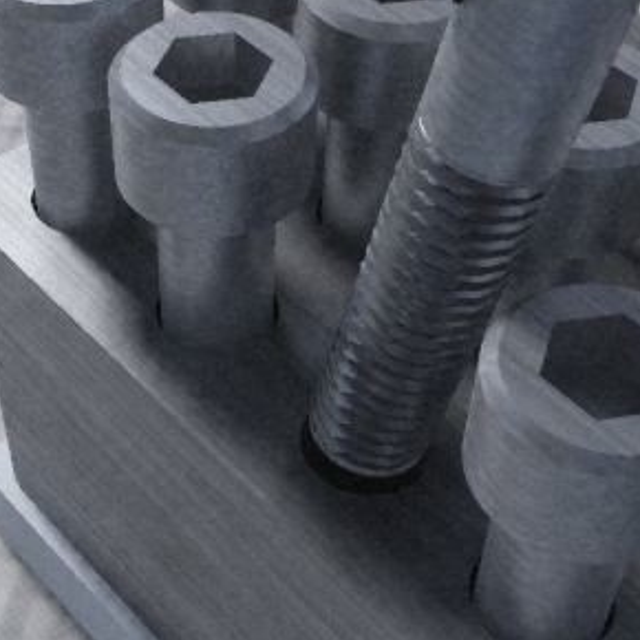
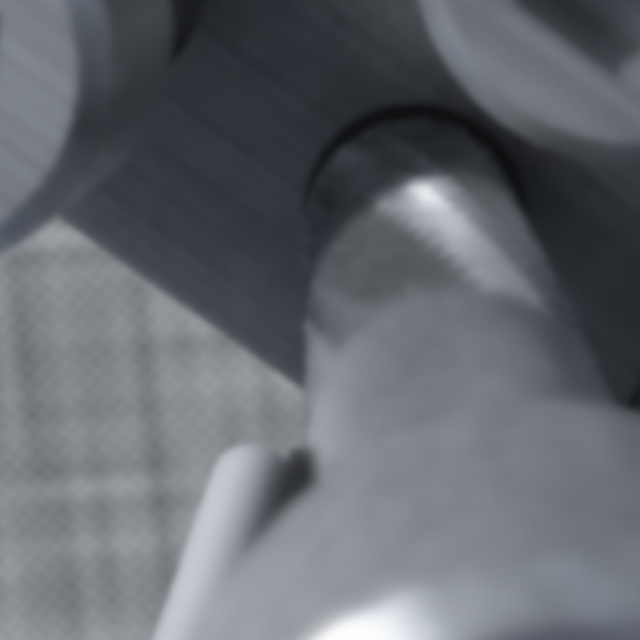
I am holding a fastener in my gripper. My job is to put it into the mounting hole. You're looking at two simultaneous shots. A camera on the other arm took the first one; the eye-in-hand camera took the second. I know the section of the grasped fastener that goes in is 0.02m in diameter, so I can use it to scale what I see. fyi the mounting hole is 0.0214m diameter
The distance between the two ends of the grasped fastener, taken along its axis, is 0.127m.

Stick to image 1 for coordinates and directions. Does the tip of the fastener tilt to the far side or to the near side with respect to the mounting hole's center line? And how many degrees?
far side, 1°

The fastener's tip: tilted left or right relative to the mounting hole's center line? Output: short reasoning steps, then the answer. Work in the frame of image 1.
Tip at x=367, y=428
50 mm back along its center line: x=460, y=207
If it were straight, that would be at x=393, y=193
The difference has a component of 68.2 px right
At about 7.65 px/mm, that's 68.2 / 7.65 = 8.9 mm
Its back end leans asin(8.9 / 50) = 10° that way, so its tip points left
Answer: left
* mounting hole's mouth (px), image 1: x=366, y=440
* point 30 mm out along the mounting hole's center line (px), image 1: x=380, y=313
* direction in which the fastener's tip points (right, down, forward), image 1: [-0.19, 0.62, 0.76]
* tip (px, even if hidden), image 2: x=411, y=221
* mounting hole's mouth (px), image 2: x=415, y=214
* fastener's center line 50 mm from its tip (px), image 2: x=446, y=373
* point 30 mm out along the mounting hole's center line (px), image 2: x=368, y=296
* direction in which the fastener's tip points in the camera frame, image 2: [-0.18, -0.11, 0.98]
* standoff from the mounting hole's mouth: 3.2 mm
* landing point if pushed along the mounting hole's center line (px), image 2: x=415, y=214
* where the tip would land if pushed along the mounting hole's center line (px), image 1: x=366, y=440
